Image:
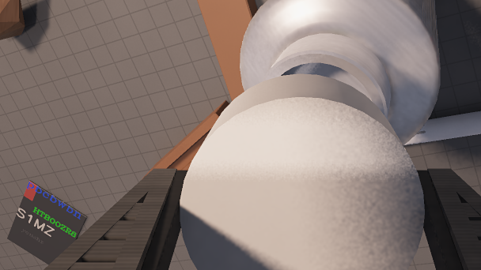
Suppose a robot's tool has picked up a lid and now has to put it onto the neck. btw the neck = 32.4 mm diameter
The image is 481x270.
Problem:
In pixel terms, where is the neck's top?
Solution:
(319, 113)
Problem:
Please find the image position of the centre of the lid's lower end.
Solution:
(302, 170)
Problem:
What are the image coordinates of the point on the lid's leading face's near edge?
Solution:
(335, 79)
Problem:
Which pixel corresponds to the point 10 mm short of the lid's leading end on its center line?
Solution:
(302, 193)
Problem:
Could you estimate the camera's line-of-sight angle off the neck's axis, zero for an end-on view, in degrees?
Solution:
30
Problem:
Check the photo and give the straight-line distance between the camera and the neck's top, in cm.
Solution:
12.0 cm
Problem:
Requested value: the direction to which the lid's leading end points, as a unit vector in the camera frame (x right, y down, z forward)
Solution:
[0.00, -0.17, 0.99]
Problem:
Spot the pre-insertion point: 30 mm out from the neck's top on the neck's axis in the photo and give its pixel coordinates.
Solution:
(288, 186)
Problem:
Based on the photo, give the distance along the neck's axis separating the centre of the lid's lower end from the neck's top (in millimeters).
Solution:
30
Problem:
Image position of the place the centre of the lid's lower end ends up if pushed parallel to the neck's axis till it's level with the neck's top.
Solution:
(330, 100)
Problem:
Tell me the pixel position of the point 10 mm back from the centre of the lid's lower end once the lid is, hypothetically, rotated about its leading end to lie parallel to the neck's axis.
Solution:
(288, 204)
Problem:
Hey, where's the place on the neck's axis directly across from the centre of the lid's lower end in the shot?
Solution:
(289, 186)
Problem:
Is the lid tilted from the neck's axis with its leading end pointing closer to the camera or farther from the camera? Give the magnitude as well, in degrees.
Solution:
16 deg farther
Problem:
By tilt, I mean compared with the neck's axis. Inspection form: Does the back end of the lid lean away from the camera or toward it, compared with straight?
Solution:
The back end leans 16° toward the camera.
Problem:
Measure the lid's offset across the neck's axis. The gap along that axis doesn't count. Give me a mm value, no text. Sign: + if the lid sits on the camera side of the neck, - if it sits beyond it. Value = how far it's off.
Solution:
4
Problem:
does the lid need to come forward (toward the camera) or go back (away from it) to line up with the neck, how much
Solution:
back, 4 mm
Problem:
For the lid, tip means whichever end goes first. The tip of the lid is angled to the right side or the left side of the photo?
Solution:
It is angled to the left side.
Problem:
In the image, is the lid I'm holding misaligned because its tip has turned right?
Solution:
No
